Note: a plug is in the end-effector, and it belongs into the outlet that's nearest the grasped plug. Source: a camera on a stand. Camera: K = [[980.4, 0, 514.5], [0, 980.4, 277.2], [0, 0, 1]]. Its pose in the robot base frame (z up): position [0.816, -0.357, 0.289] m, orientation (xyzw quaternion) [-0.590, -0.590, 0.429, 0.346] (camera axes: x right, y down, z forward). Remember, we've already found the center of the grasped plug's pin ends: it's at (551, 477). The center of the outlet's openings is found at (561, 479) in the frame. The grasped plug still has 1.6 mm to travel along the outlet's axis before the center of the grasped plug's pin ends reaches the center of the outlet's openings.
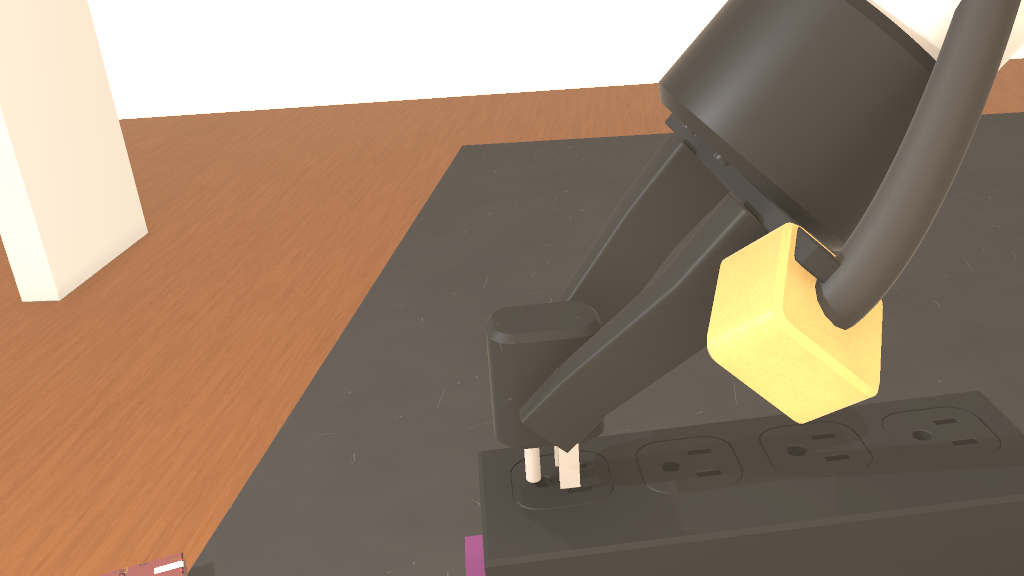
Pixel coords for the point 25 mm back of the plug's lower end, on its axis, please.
(547, 410)
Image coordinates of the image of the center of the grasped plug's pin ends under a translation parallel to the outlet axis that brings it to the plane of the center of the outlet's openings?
(552, 481)
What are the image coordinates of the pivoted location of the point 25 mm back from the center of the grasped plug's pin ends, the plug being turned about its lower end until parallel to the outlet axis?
(545, 411)
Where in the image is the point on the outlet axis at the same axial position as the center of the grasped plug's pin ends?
(560, 474)
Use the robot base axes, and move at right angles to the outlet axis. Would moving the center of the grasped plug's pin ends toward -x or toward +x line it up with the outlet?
-x
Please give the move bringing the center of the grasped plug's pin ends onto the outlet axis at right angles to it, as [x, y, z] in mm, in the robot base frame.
[-1.4, 2.9, 0.0]
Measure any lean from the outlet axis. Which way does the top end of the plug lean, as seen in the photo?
Right
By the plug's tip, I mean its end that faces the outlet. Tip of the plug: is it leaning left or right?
Left.
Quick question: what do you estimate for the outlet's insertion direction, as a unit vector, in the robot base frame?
[0.00, 0.00, -1.00]
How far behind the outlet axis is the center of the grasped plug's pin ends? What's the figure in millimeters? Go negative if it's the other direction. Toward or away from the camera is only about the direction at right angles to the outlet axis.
-1
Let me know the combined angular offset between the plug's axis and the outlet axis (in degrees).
2°
